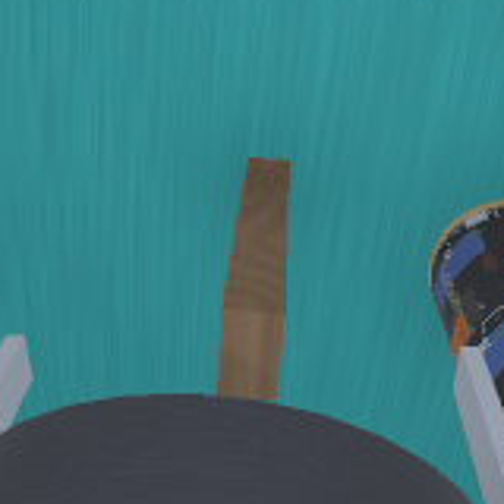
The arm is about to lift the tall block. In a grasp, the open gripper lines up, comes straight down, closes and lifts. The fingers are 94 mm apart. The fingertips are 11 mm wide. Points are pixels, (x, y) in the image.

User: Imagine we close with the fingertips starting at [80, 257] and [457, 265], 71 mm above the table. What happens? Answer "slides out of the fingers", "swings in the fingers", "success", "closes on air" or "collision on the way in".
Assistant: success
